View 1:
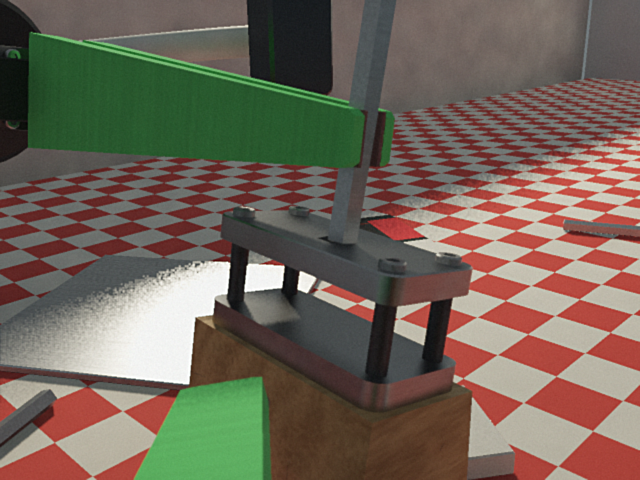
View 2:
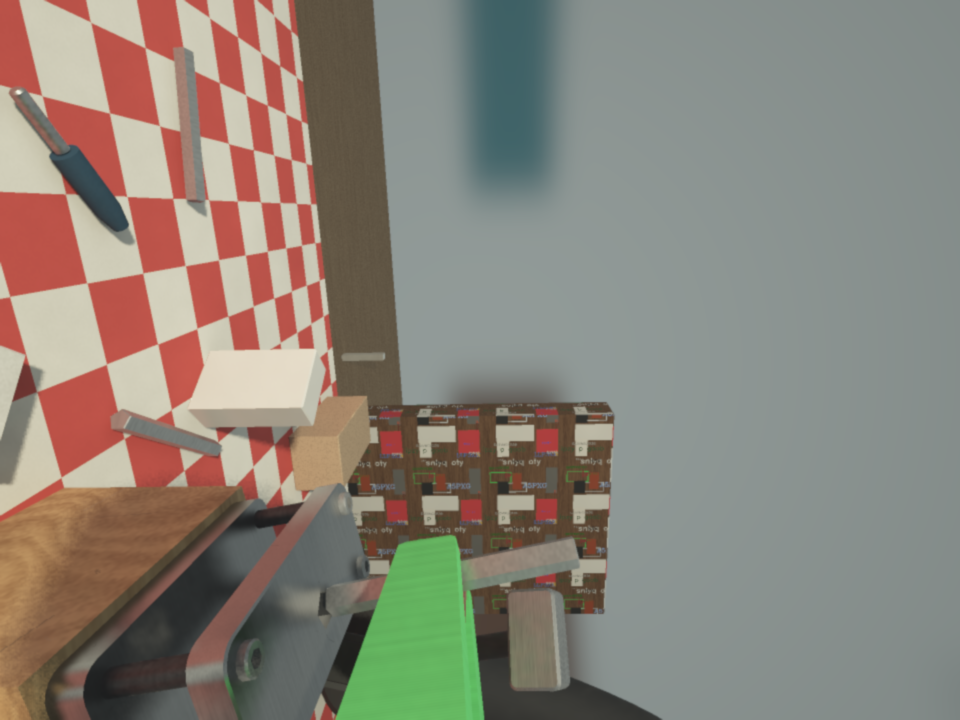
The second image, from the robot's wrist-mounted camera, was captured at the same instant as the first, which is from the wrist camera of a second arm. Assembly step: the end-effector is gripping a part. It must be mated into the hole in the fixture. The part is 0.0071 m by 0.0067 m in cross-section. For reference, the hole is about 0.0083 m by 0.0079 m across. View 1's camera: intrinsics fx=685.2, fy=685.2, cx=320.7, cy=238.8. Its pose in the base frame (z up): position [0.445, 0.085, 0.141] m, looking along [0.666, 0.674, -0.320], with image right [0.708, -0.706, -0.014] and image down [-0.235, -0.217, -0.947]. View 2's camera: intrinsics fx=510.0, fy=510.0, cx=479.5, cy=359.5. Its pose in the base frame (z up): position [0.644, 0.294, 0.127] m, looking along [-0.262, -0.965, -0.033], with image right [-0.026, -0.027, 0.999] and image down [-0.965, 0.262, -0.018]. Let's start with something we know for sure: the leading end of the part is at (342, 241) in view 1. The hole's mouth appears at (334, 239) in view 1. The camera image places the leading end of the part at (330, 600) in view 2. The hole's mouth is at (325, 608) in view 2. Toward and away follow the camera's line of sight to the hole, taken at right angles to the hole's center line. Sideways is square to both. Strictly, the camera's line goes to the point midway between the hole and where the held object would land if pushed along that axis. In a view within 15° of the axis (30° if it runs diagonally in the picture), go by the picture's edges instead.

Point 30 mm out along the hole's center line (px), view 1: (350, 117)
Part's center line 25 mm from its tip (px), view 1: (358, 139)
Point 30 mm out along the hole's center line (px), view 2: (452, 586)
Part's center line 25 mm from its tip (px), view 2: (433, 579)
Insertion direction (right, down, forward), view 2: [-0.98, 0.20, 0.07]
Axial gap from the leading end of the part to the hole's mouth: 0.2 mm
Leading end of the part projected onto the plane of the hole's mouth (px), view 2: (329, 600)
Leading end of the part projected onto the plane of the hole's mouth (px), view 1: (341, 242)

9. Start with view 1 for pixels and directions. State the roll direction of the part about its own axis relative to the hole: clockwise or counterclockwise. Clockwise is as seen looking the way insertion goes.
Counterclockwise

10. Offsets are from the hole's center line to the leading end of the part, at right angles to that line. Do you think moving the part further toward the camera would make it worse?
Yes

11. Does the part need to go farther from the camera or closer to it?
Farther from the camera, by 2.1 mm.

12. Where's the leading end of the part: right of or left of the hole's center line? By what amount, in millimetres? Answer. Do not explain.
1.9 mm right

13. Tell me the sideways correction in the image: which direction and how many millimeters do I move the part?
Left, 1.9 mm

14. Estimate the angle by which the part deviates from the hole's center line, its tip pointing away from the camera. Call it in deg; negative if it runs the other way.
-1
